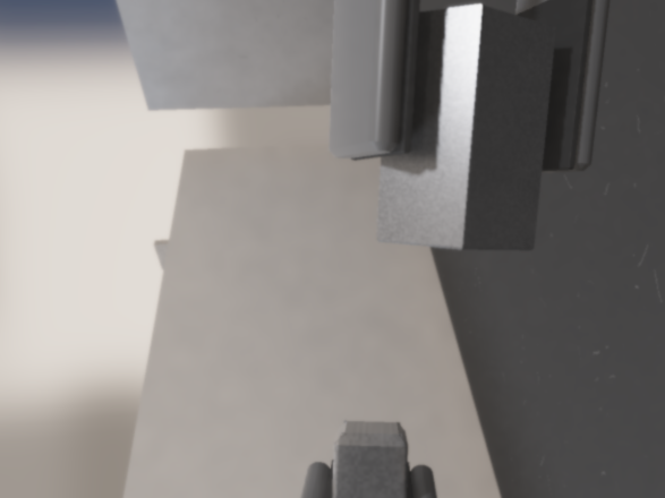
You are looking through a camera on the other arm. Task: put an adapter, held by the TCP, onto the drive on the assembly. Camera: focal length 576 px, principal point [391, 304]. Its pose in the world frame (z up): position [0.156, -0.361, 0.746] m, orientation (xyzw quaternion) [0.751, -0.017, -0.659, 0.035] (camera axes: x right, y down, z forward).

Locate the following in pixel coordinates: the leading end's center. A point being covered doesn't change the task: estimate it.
[449, 243]
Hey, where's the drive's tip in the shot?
[371, 427]
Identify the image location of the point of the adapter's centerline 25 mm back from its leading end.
[464, 47]
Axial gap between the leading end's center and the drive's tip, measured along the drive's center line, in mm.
25 mm
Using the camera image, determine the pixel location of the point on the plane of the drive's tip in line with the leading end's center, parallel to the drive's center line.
[443, 428]
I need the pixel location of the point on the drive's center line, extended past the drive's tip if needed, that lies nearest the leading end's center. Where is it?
[378, 240]
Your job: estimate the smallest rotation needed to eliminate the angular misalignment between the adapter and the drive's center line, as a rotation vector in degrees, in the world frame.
[0, 1, 9]
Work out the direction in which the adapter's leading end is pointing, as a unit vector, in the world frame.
[-0.16, -0.98, 0.11]
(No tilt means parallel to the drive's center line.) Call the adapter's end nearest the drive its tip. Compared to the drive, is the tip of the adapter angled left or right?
Left.
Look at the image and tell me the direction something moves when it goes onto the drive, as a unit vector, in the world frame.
[0.00, -0.99, 0.11]
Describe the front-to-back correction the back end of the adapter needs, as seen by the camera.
Leaning away from the camera
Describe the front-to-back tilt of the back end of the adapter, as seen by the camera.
Leaning toward the camera
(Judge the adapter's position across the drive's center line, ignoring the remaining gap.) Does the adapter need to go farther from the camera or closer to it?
Closer to the camera, by 1 mm.
